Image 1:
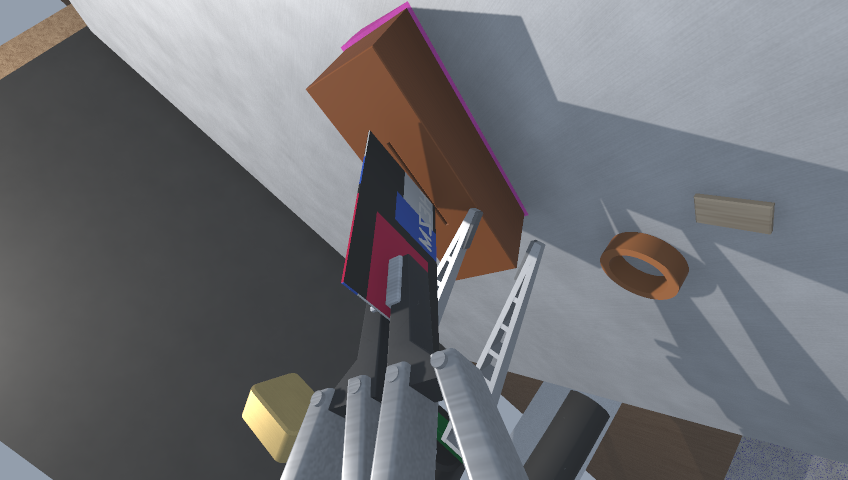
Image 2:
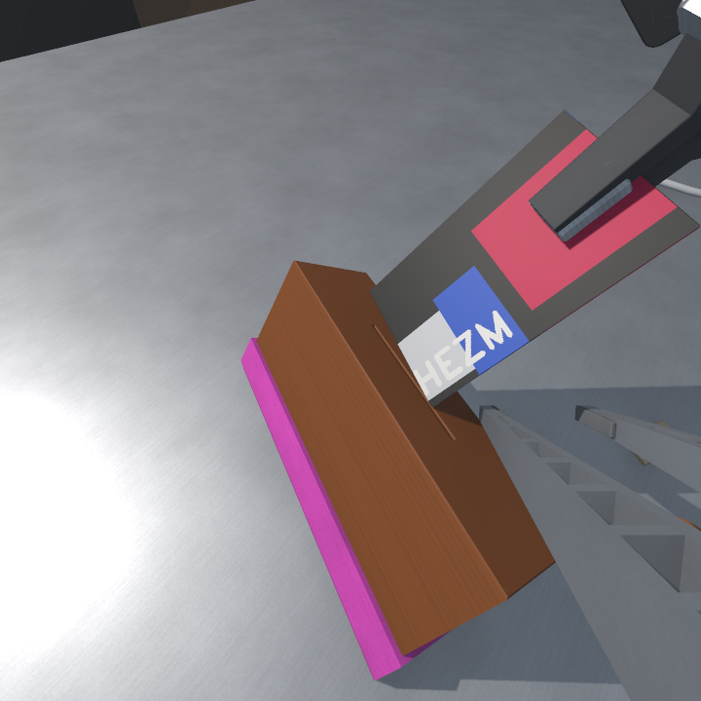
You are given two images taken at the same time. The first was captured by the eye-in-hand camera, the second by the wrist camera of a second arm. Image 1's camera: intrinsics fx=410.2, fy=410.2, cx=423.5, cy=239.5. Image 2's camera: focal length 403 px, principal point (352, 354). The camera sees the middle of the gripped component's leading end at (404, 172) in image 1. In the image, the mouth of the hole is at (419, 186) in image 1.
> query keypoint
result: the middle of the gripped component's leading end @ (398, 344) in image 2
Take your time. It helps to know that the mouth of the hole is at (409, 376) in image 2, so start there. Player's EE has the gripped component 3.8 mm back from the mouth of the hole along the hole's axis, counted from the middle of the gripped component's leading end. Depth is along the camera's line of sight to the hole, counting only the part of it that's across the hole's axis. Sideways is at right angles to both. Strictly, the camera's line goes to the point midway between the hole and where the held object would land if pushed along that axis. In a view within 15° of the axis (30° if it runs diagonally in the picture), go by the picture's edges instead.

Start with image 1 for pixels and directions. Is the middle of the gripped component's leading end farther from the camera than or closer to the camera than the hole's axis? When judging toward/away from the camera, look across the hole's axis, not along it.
Closer
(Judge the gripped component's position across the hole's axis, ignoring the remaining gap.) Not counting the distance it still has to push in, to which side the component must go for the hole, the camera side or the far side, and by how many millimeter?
To the far side, 7.6 mm.
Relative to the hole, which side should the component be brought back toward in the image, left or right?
Right
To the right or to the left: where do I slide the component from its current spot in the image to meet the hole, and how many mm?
To the right, 9.8 mm
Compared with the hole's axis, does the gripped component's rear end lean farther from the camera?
No
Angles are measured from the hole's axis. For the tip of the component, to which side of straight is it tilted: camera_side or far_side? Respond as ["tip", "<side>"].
["tip", "far_side"]
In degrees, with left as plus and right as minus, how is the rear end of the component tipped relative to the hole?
-14°
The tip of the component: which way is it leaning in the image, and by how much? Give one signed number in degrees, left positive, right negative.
14°
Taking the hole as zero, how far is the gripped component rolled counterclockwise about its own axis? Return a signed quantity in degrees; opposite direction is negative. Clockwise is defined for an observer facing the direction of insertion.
0
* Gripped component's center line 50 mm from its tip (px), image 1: (400, 247)
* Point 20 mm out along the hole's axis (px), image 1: (408, 212)
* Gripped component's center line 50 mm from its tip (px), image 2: (513, 252)
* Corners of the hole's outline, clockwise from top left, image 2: (373, 327), (375, 327), (452, 435), (450, 436)
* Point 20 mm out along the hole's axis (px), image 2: (441, 336)
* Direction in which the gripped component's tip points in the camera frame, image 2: [-0.68, 0.58, 0.46]
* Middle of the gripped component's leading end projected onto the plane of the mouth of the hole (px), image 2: (393, 352)
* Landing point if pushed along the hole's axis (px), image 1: (406, 167)
